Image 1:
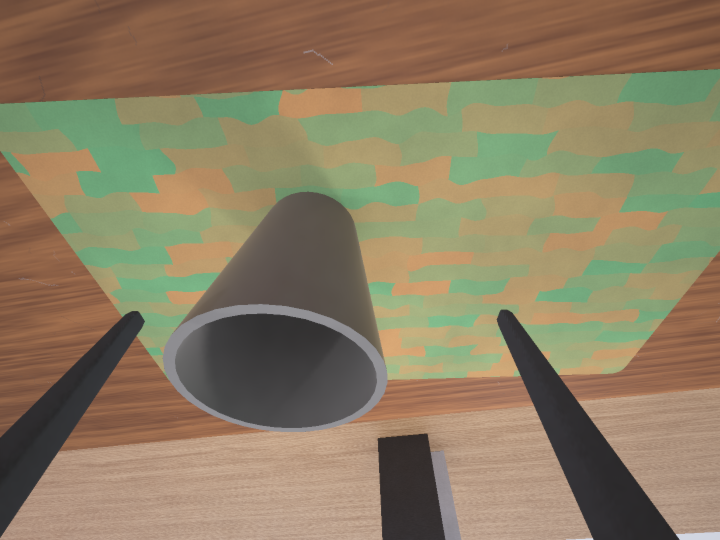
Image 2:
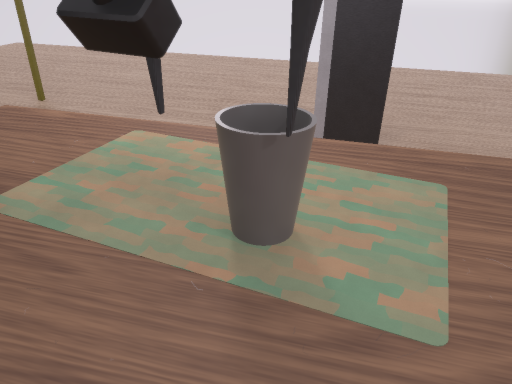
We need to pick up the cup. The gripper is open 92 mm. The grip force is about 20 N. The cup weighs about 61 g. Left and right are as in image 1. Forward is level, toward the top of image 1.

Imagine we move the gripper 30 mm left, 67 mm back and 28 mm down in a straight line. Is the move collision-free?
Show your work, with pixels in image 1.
Path of the gripper's tip: (320, 315) to (271, 372)
Height above the table: 96 mm to 68 mm
Nothing is in the way.
Answer: Yes
